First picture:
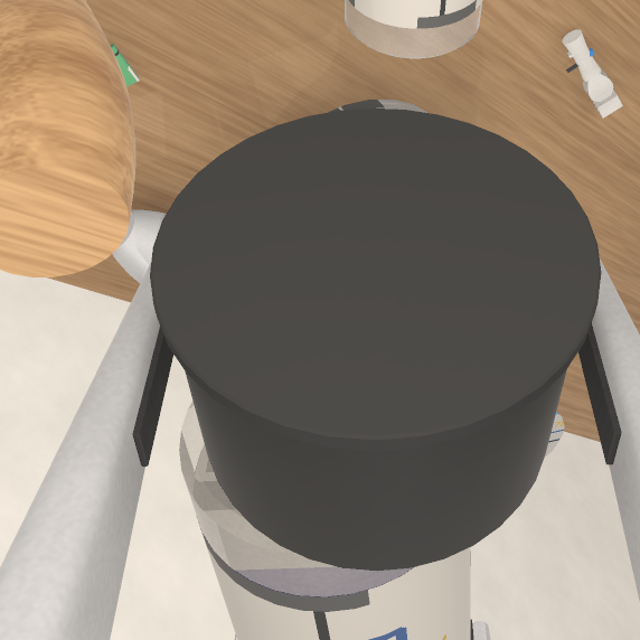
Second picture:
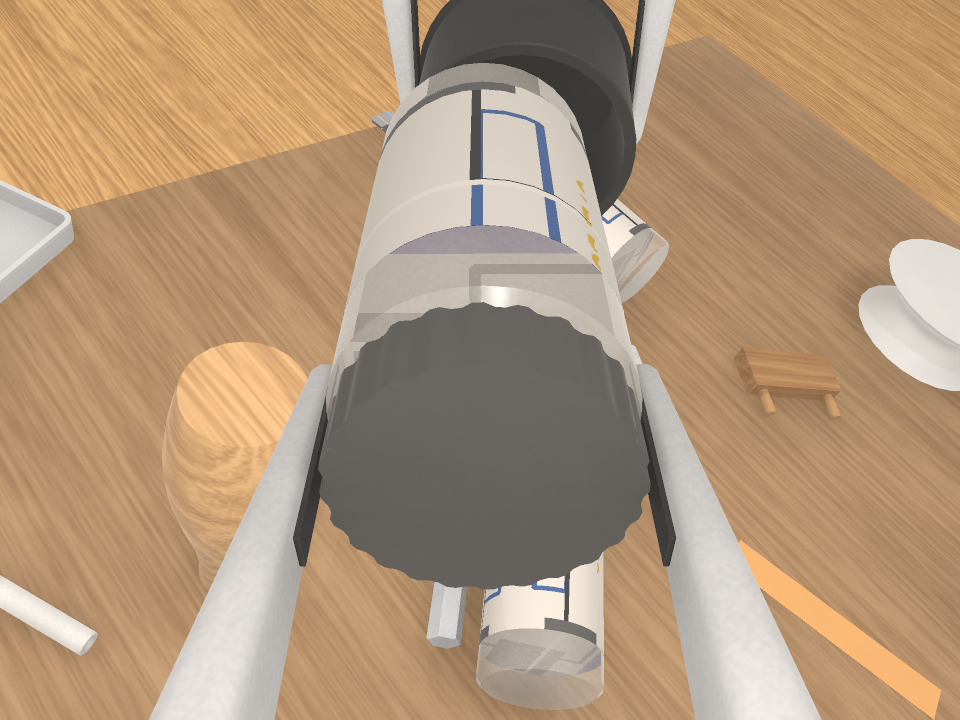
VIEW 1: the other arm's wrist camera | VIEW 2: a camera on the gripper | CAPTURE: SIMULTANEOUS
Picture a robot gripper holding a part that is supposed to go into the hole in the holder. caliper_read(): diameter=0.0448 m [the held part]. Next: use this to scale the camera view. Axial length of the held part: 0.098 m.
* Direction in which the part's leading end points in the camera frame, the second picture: [0.00, -0.63, 0.78]
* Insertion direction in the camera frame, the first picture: [-0.02, -0.70, -0.72]
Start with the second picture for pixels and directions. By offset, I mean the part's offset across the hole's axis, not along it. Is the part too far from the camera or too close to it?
Too far from the camera, by 0.6 mm.
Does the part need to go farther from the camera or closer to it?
Closer to the camera, by 0.6 mm.
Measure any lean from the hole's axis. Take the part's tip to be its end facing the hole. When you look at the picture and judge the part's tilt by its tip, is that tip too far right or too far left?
The tip is too far left.
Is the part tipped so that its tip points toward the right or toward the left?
Its tip points toward the left.
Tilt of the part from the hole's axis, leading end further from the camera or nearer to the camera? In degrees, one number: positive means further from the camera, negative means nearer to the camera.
+7
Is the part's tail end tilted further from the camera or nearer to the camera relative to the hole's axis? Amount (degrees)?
7° nearer
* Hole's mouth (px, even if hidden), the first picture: (375, 404)
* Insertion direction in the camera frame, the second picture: [0.07, -0.72, 0.69]
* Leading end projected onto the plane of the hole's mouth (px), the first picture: (321, 404)
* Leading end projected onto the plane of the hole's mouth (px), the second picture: (484, 153)
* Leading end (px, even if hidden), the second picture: (483, 160)
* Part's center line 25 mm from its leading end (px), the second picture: (483, 215)
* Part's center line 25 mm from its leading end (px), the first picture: (337, 511)
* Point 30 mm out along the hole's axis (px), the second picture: (515, 235)
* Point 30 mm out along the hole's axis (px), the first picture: (376, 501)
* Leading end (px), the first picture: (322, 415)
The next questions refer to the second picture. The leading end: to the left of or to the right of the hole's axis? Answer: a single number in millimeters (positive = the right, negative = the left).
-8.2
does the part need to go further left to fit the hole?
no
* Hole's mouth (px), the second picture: (520, 154)
